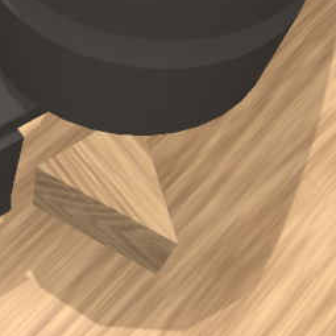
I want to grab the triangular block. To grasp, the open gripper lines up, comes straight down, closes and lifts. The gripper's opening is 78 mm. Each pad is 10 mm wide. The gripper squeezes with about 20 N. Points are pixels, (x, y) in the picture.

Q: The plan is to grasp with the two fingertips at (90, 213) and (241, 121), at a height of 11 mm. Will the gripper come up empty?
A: Yes
